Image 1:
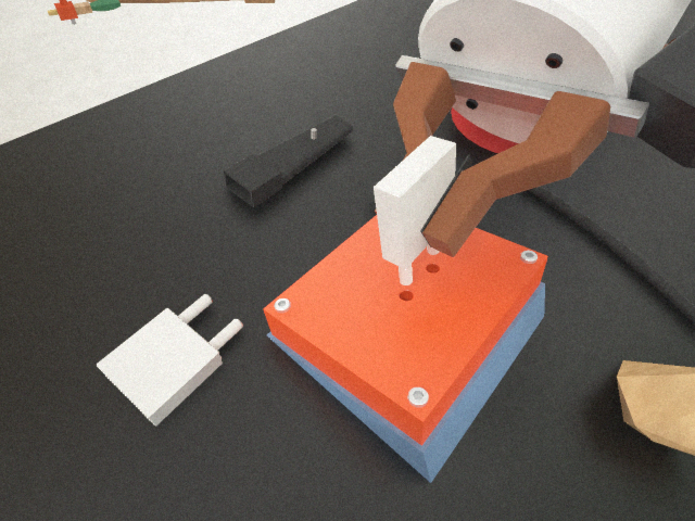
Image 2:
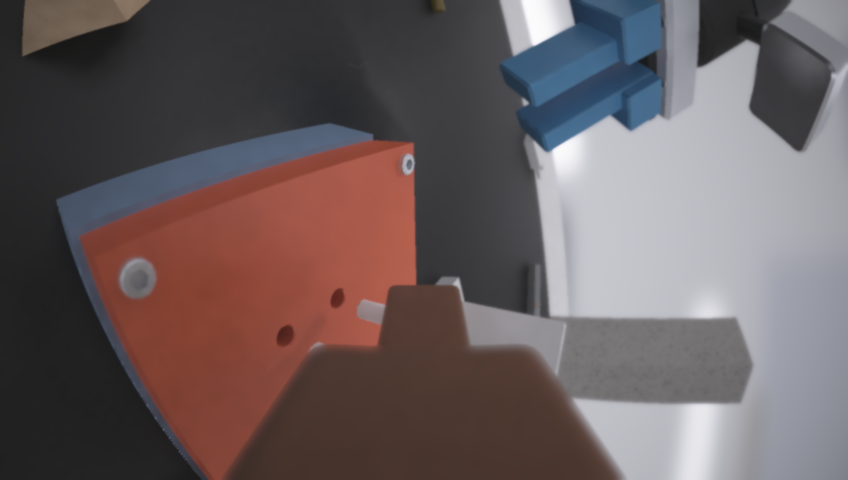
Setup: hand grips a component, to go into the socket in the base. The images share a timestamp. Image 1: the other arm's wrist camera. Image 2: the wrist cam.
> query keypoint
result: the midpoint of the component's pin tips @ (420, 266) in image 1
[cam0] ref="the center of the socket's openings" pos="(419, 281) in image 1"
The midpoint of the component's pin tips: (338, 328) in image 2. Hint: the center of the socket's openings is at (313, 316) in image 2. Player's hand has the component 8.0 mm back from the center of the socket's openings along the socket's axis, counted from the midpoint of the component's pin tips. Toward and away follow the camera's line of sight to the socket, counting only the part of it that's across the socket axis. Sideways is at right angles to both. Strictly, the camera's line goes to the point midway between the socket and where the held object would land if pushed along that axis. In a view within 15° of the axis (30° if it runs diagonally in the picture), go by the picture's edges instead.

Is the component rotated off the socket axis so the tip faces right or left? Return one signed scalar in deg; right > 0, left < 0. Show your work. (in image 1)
Tip at (420, 266)
30 mm back along its center line: (417, 206)
If it were straight, that would be at (421, 202)
The difference has a component of 3.9 px left
At about 3.07 px/mm, that's 3.9 / 3.07 = 1.3 mm
Its rear end leans asin(1.3 / 30) = 2° that way, so its tip points right
Final answer: 2
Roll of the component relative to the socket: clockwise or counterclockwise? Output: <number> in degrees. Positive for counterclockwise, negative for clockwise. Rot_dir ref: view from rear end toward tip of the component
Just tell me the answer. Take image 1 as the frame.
0
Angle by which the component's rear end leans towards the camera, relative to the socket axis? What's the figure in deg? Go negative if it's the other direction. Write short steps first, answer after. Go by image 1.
Tip at (420, 266)
30 mm back along its center line: (417, 206)
If it were straight, that would be at (421, 202)
The difference has a component of 4.1 px towards the camera
At about 1.81 px/mm, that's 4.1 / 1.81 = 2.3 mm
Its rear end leans asin(2.3 / 30) = 4° that way, so its tip points away from the camera
Final answer: 4
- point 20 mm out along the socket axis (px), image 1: (421, 242)
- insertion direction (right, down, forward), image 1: [0.11, 0.72, 0.68]
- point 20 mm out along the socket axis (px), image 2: (382, 345)
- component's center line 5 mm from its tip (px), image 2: (357, 335)
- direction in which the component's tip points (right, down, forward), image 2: [-0.91, -0.15, 0.38]
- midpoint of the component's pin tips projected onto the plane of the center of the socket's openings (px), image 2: (313, 317)
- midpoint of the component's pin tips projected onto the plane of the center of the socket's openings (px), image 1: (419, 280)
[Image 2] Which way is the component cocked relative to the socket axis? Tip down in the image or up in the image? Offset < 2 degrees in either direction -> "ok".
down
